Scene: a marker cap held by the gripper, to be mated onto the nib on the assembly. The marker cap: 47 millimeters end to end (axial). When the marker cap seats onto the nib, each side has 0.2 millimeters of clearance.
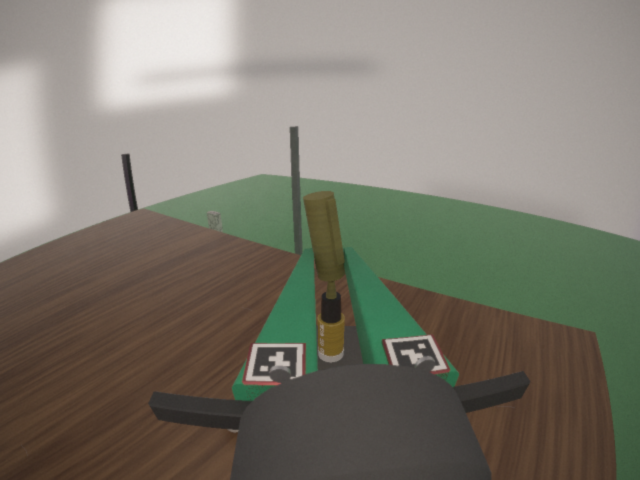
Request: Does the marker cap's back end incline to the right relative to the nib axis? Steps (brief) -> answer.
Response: Bottom at [331, 274]
30 mm back along its center line: [323, 225]
If it were straight, that would be at [331, 224]
The difference has a component of 8.2 px to the left
At about 1.89 px/mm, that's 8.2 / 1.89 = 4.3 mm
Its back end leans asin(4.3 / 30) = 8° that way, so its bottom points to the right
So: No
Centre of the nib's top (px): [331, 280]
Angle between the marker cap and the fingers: 90 degrees
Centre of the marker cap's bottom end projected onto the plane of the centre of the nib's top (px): [331, 280]
